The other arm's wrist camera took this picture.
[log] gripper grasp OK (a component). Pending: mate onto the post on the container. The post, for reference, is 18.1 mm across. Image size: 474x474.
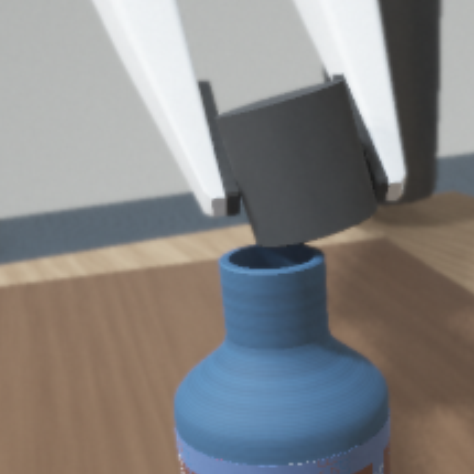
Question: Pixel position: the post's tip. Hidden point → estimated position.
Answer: [272, 256]
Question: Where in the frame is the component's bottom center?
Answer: [317, 225]
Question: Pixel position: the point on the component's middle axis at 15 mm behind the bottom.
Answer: [292, 142]
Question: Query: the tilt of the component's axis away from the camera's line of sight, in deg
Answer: 78.4
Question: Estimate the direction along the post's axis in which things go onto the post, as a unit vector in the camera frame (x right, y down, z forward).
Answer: [0.02, 0.91, 0.42]
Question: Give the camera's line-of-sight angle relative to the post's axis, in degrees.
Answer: 73.7
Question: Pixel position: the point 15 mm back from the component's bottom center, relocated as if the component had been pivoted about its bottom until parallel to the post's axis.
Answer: [313, 139]
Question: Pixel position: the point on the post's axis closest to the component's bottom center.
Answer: [271, 240]
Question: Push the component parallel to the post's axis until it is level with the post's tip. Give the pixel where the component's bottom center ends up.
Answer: [317, 241]
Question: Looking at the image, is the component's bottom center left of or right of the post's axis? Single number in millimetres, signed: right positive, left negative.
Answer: 8.1
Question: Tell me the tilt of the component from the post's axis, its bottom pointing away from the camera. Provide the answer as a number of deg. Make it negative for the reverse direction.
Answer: -2.8
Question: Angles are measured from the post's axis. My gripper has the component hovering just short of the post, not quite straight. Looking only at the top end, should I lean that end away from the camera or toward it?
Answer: Toward the camera.
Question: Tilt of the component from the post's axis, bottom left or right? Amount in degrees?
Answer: 13.7° right
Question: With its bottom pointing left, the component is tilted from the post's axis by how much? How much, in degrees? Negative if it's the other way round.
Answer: -13.7
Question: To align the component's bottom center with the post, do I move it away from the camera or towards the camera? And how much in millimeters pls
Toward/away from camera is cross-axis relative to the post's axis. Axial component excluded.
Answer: 8.1 mm towards
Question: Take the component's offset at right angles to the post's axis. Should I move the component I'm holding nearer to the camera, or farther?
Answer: I should move it nearer.
